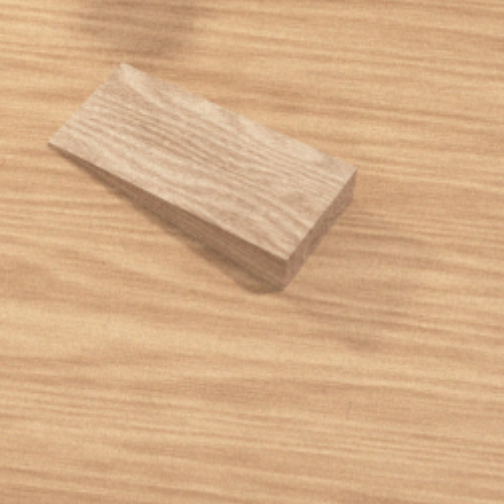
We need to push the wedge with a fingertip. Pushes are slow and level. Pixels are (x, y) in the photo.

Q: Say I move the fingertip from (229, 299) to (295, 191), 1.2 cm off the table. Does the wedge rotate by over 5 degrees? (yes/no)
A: yes
